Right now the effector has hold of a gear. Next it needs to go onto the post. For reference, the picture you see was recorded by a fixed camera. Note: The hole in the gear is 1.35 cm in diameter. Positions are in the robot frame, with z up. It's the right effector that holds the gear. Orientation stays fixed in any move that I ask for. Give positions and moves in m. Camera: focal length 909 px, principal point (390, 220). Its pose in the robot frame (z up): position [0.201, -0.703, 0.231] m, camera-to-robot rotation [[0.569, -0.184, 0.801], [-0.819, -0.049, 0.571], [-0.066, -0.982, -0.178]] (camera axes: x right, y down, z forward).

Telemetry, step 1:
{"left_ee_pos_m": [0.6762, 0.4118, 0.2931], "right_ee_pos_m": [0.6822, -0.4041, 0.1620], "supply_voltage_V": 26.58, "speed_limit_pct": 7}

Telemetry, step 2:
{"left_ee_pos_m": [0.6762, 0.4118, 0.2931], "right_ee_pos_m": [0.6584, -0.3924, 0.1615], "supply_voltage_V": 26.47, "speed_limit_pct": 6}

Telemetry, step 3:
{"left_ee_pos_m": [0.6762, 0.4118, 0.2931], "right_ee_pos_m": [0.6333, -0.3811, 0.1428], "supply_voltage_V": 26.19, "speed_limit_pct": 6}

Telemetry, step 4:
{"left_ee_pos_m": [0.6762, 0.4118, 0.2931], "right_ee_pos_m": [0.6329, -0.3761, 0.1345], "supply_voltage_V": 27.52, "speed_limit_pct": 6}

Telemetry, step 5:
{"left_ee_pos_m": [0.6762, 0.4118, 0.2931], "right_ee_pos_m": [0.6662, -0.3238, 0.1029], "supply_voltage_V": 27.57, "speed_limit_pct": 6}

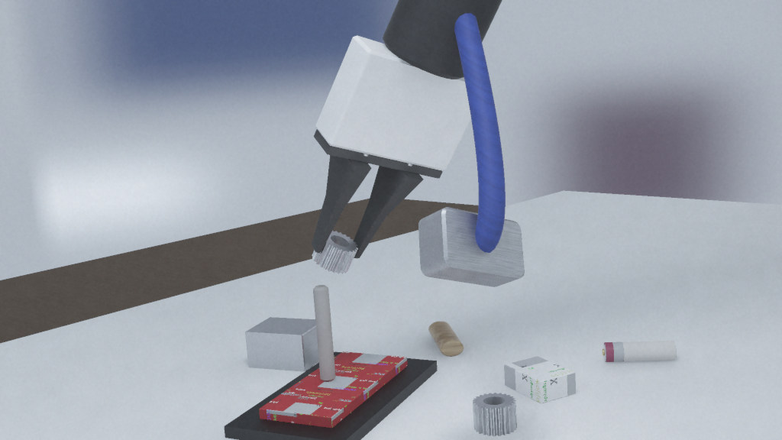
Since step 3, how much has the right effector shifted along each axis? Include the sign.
[0.0329, 0.0573, -0.0399]

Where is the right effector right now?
[0.6662, -0.3238, 0.1029]

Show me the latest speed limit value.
6%

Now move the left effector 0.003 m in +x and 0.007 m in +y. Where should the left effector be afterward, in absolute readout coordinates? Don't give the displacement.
[0.6792, 0.4188, 0.2931]
